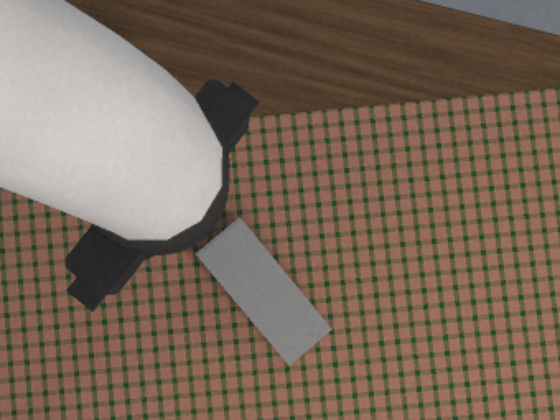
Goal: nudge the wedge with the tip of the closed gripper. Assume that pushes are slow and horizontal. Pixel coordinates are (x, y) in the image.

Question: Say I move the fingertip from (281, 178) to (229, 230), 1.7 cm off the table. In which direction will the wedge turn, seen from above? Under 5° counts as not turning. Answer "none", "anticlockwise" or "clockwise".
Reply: anticlockwise
